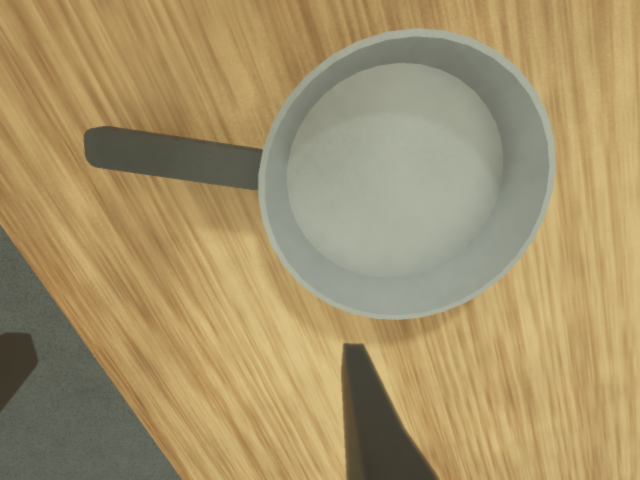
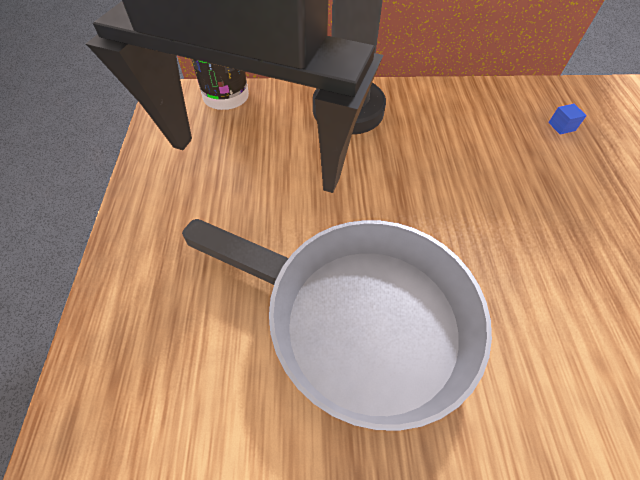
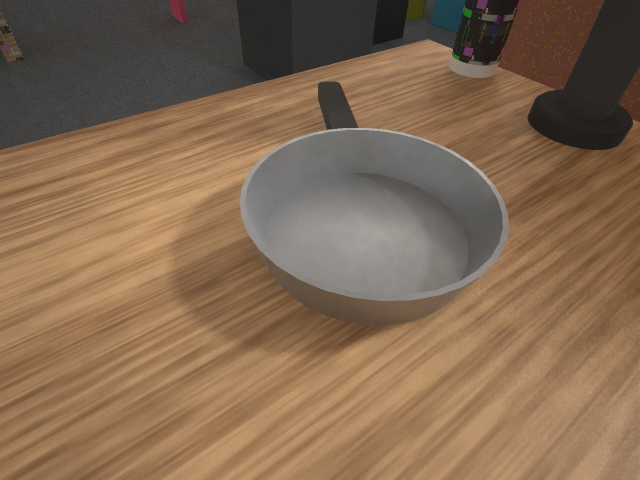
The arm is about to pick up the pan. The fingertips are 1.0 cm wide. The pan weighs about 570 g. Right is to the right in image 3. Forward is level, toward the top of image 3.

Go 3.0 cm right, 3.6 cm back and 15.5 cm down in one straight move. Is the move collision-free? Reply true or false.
false
